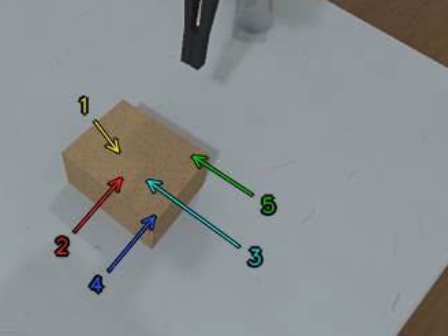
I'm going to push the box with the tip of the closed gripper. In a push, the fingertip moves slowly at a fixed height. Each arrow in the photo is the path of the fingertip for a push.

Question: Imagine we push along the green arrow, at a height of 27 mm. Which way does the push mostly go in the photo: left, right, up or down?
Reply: left

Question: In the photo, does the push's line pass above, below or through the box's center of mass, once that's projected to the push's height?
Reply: Above it

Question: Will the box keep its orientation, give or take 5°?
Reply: No
